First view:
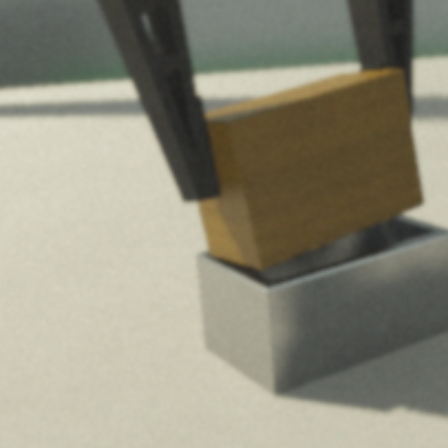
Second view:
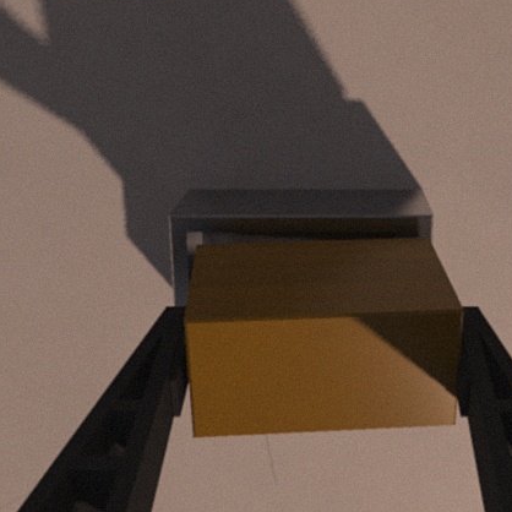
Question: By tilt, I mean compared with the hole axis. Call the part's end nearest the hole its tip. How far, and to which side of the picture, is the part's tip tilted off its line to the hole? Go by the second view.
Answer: 6° to the left
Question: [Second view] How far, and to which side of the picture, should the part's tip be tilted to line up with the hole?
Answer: 6° to the right
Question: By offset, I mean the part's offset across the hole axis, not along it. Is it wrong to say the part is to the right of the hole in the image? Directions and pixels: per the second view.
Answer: No
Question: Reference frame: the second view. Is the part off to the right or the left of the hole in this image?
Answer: The right
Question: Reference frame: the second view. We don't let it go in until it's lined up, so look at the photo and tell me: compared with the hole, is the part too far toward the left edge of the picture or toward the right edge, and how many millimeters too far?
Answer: Toward the right edge, 3 mm
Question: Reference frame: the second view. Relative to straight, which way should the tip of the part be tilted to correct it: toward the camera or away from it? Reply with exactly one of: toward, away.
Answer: away
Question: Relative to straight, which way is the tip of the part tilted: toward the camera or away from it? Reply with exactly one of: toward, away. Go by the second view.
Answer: toward
